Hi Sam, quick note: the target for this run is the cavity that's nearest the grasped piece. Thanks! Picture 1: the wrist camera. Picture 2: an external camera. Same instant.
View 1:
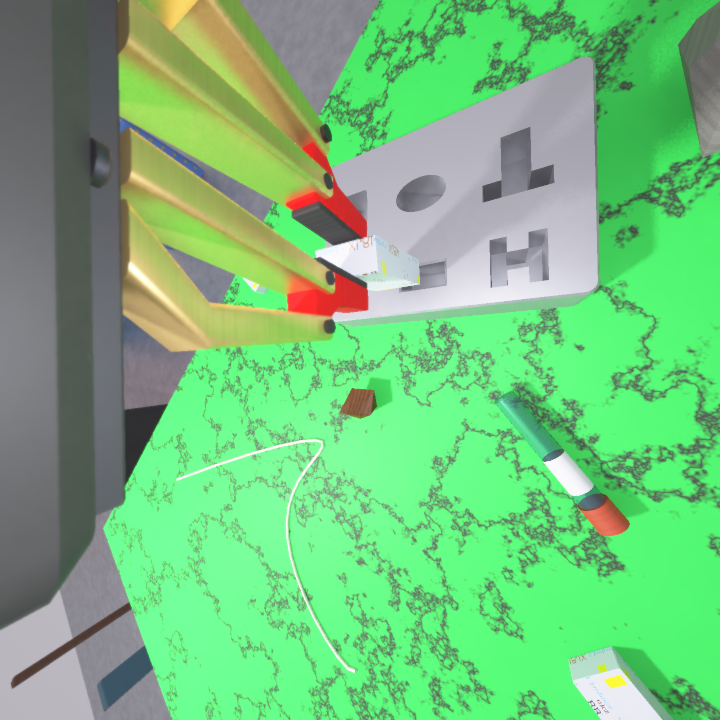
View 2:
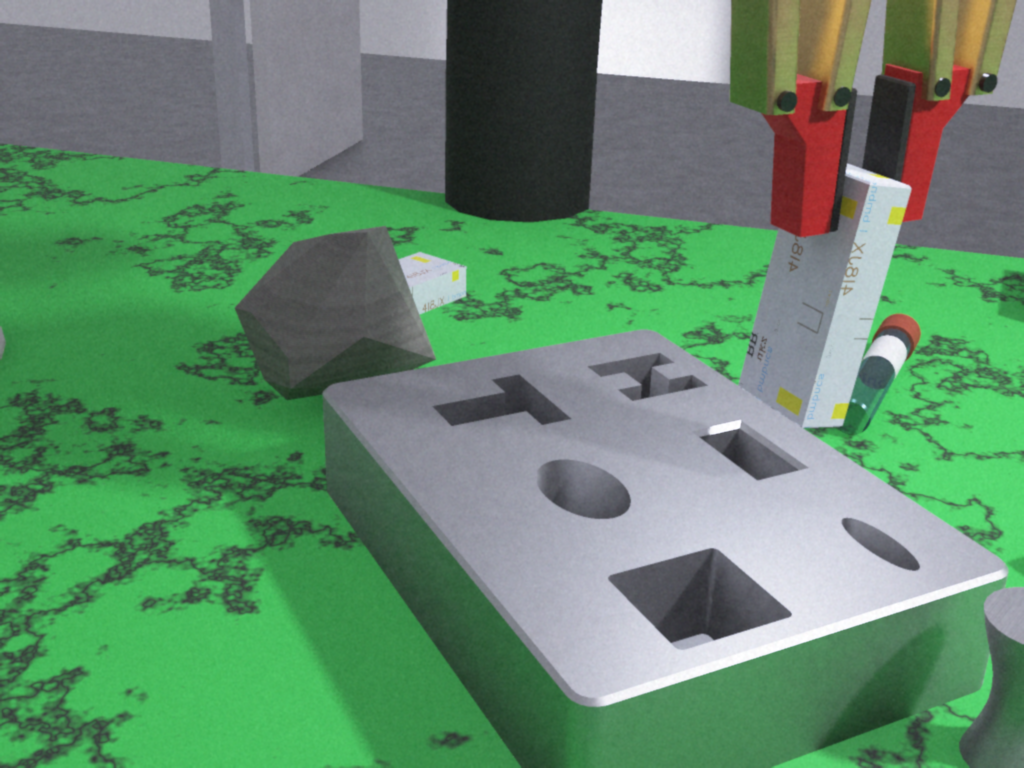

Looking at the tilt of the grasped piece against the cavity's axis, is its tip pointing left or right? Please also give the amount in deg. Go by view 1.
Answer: 0.6° left

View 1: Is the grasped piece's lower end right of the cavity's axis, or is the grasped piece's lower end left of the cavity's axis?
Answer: Left

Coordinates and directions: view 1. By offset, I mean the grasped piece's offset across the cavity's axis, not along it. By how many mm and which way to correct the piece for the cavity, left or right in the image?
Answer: 10.1 mm right

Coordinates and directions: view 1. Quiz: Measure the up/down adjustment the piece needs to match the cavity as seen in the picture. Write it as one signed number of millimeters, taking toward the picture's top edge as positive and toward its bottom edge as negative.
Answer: +3.3 mm

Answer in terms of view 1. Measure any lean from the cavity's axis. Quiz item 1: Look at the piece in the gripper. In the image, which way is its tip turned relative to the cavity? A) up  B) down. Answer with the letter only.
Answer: A

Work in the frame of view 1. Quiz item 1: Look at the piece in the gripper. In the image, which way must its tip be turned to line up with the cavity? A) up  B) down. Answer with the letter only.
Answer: B

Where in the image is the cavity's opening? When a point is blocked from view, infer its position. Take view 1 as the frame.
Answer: (421, 275)

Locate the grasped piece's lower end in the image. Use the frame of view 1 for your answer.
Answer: (397, 276)

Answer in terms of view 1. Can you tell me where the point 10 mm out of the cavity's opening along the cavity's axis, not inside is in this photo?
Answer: (417, 271)

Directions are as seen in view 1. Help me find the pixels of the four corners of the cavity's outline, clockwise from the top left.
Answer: (400, 268), (444, 260), (444, 283), (400, 290)

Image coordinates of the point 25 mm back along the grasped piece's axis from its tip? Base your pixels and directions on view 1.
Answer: (381, 271)

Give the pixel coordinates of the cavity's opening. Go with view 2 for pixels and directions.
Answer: (748, 449)

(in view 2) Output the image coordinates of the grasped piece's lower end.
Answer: (788, 406)

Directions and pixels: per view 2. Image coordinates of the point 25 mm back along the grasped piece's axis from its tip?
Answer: (813, 316)

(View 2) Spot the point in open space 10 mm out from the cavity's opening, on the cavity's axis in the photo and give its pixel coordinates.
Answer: (752, 416)

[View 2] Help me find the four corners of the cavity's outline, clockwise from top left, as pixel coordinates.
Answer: (698, 432), (739, 423), (801, 466), (758, 477)

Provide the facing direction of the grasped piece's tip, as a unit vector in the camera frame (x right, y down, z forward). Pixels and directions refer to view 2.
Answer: [-0.18, 0.92, 0.34]

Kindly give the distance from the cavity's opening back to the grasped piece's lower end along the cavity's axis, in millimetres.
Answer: 16.9

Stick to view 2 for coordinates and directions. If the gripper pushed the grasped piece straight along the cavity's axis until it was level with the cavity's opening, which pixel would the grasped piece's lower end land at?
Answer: (781, 463)

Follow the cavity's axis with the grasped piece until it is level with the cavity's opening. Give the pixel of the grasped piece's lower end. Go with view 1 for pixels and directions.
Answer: (406, 283)

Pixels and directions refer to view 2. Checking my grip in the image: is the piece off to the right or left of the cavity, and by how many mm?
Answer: Right, 8.9 mm

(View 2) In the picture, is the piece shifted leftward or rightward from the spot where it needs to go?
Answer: It's shifted rightward.
